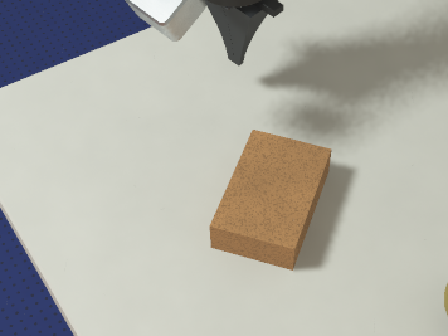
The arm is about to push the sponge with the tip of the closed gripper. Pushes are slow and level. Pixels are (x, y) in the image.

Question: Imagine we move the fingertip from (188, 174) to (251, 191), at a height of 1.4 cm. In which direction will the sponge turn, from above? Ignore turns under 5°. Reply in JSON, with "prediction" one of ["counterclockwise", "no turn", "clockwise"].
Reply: {"prediction": "no turn"}
